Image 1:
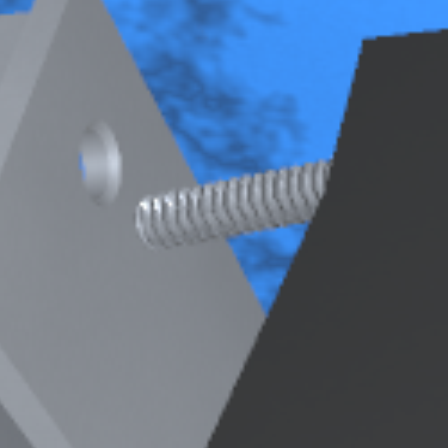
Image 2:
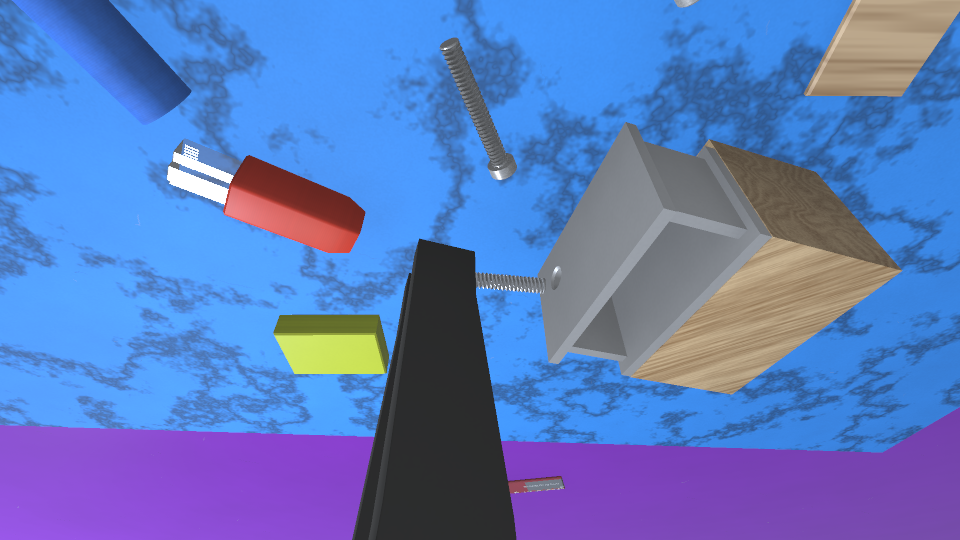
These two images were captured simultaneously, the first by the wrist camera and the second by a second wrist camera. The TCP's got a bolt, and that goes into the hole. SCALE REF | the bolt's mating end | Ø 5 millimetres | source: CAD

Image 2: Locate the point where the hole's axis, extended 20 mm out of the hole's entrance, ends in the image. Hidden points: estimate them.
(495, 264)
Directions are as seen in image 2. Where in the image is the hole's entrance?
(556, 277)
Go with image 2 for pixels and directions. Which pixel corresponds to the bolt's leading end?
(544, 286)
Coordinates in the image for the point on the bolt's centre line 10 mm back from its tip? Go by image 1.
(254, 203)
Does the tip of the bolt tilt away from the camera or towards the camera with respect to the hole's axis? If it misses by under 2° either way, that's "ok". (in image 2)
Towards
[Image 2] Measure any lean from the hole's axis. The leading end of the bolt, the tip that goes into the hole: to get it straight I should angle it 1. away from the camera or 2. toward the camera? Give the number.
1
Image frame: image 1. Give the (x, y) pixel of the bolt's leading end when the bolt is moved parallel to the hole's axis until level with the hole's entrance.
(90, 229)
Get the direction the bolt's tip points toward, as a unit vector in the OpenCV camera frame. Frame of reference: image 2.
[0.99, 0.09, 0.12]
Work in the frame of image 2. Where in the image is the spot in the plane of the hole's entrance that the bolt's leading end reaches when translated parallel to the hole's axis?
(560, 289)
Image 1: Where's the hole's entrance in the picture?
(101, 163)
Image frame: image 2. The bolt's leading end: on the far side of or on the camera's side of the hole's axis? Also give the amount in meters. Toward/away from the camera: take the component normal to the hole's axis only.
0.005 m to the camera's side
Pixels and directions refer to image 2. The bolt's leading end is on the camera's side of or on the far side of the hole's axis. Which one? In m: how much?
0.005 m to the camera's side
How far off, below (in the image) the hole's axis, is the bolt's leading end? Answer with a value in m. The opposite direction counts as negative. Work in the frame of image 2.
0.003
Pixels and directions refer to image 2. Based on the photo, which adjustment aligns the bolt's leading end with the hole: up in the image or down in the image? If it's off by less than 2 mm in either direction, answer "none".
Up
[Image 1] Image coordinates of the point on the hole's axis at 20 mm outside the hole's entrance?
(321, 142)
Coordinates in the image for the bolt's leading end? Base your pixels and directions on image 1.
(149, 223)
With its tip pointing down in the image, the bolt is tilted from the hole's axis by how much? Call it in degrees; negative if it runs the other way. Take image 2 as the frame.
-7
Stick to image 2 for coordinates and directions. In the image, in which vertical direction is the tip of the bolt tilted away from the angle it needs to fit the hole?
Up
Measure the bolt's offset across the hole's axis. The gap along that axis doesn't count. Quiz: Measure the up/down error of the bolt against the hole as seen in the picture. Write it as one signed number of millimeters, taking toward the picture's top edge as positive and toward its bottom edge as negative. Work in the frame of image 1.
-6 mm
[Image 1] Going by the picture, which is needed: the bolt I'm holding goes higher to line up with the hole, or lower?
higher
